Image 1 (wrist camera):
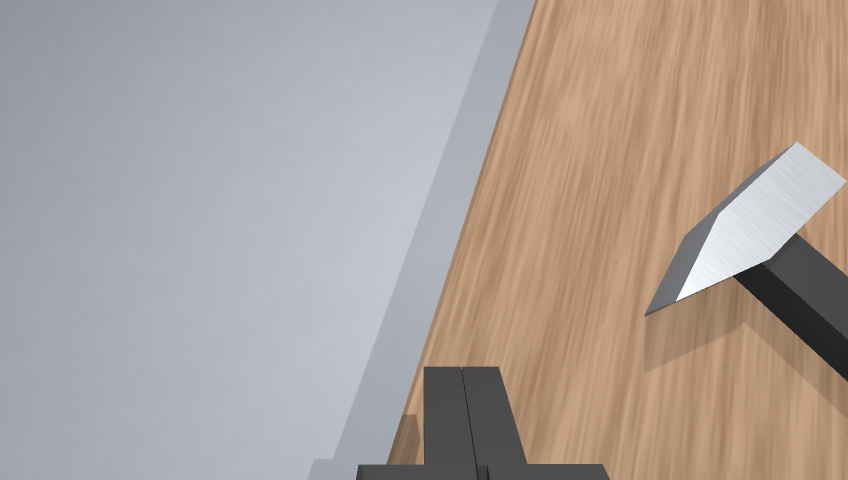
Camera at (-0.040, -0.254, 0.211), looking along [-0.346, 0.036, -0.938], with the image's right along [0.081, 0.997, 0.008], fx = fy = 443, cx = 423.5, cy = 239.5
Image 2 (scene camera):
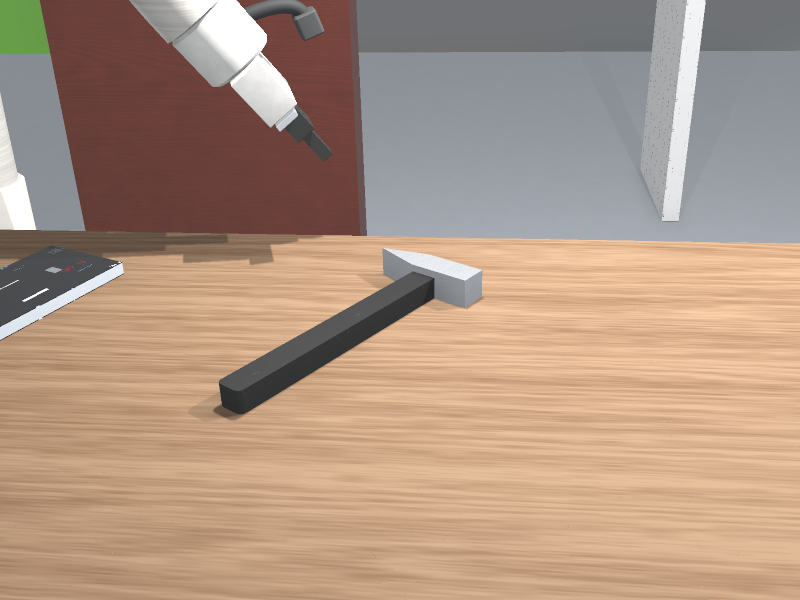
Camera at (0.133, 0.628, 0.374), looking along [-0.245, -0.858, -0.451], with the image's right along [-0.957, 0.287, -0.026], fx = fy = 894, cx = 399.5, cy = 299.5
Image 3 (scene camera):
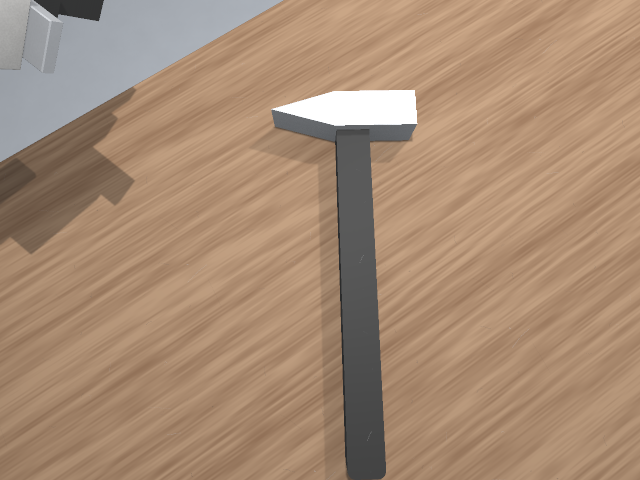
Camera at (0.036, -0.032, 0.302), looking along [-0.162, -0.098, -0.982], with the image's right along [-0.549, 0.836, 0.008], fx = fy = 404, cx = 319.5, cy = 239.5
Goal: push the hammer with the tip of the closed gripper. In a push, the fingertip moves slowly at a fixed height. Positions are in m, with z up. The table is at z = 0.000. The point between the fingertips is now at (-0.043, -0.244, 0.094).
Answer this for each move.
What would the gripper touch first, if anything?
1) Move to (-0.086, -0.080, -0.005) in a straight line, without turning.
The hammer
